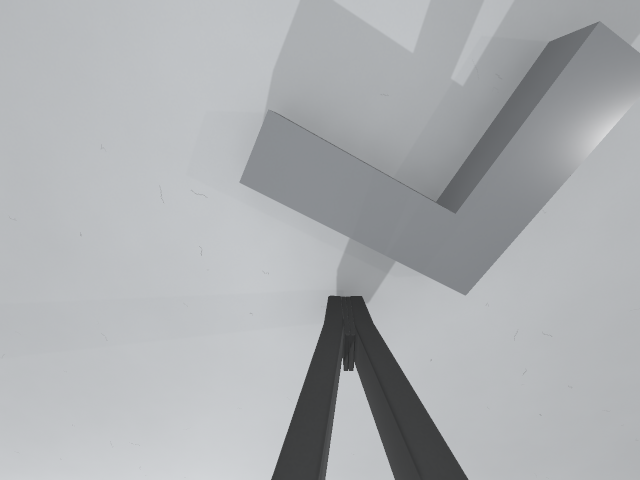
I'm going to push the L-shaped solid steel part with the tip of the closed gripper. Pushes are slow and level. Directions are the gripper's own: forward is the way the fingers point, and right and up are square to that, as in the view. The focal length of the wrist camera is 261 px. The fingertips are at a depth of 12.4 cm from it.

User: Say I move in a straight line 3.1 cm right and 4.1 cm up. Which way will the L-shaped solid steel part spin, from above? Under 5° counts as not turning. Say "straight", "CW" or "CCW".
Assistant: CCW

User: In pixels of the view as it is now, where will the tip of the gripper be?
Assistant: (422, 232)
